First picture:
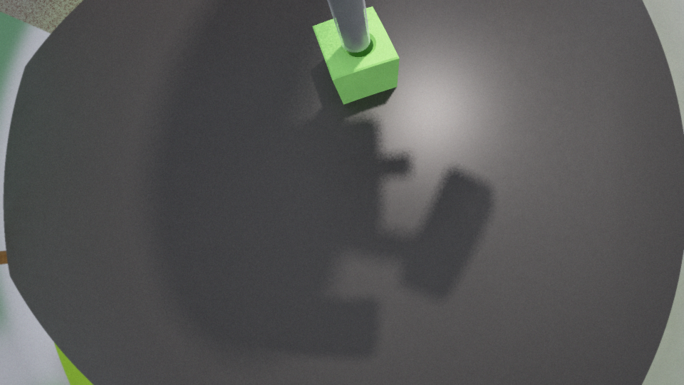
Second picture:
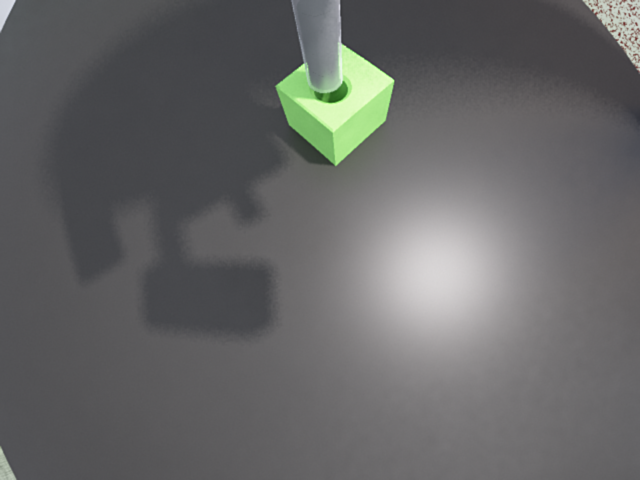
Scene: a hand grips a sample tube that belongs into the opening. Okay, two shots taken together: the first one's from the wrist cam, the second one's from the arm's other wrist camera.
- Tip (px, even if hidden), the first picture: (355, 41)
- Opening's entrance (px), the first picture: (358, 43)
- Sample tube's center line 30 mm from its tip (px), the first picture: (347, 6)
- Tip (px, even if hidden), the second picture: (325, 80)
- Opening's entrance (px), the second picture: (330, 87)
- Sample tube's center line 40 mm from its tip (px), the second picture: (317, 13)
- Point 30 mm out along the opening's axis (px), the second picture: (326, 42)
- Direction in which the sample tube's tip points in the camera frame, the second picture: [0.08, 0.14, 0.99]
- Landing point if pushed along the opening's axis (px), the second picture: (325, 87)
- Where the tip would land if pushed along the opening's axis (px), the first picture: (356, 46)
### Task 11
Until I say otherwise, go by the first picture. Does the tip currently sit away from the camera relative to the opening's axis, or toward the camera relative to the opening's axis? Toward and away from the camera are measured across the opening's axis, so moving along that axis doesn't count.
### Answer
Toward
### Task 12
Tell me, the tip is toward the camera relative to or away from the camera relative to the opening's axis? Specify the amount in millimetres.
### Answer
Toward, 1.8 mm
